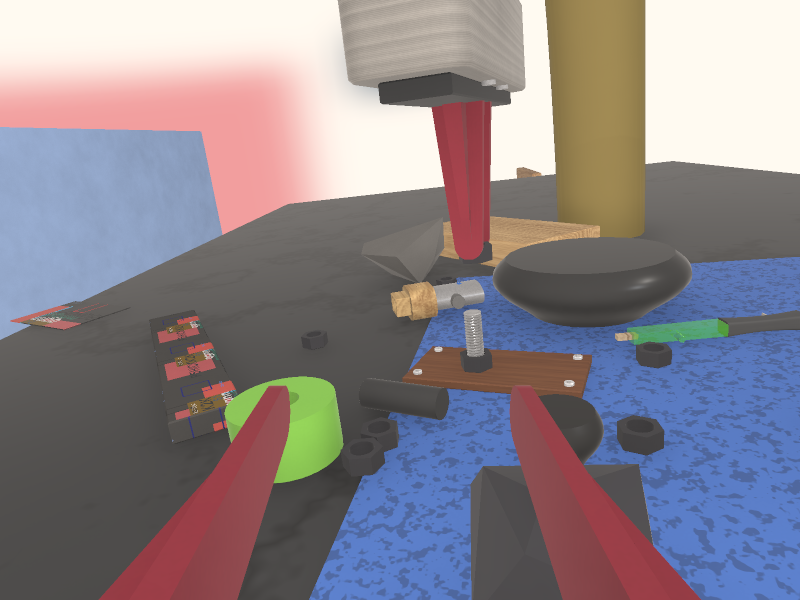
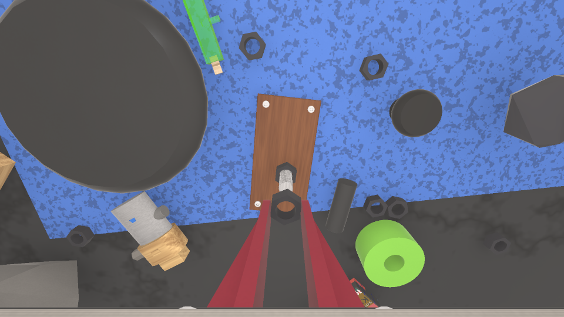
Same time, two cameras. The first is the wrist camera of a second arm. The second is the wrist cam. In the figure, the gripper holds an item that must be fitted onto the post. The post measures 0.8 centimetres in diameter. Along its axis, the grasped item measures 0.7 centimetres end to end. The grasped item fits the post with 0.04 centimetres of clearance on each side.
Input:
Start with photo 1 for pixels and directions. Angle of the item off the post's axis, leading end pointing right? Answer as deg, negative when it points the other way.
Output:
0
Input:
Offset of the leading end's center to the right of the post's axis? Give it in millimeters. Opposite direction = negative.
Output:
3.3
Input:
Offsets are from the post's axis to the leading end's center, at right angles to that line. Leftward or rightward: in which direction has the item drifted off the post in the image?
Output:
Rightward
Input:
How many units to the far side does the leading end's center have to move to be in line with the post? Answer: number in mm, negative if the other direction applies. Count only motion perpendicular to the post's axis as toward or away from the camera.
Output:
0.7
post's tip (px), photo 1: (472, 311)
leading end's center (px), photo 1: (475, 260)
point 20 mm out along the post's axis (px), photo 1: (468, 267)
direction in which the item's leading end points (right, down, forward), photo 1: [0.11, 0.95, 0.28]
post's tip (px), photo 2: (285, 188)
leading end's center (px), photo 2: (285, 203)
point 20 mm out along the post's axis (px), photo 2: (285, 206)
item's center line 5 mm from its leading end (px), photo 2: (285, 208)
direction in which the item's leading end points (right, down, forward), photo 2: [0.00, -0.30, 0.95]
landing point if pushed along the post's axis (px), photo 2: (285, 183)
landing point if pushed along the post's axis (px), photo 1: (479, 311)
